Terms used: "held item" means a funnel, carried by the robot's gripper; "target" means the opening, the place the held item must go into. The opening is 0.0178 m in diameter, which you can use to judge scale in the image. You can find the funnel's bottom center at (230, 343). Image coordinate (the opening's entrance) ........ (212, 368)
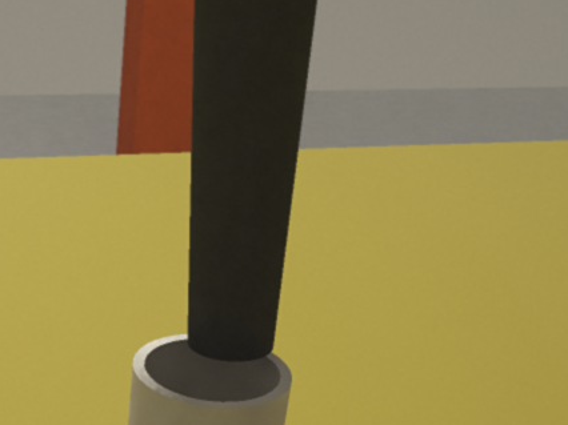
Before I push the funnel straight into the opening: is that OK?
No. Tilt the funnel's top 3° right, pivoting on its bottom. Move the funnel 0.20 cm left and 0.72 cm toward the camera. Then guide it straight in.

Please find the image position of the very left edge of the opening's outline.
(144, 360)

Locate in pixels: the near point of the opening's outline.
(207, 400)

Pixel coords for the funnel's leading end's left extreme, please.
(187, 340)

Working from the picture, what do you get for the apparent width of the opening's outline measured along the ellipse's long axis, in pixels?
137

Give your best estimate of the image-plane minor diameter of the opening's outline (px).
62

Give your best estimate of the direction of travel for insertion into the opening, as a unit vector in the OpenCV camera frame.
[-0.05, 0.88, 0.47]

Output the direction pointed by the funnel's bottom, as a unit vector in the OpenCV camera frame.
[-0.01, 0.90, 0.44]

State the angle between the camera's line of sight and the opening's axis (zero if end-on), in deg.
63

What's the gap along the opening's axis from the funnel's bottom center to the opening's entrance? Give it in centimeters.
0.05 cm

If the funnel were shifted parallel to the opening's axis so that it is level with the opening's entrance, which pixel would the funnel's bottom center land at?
(229, 346)
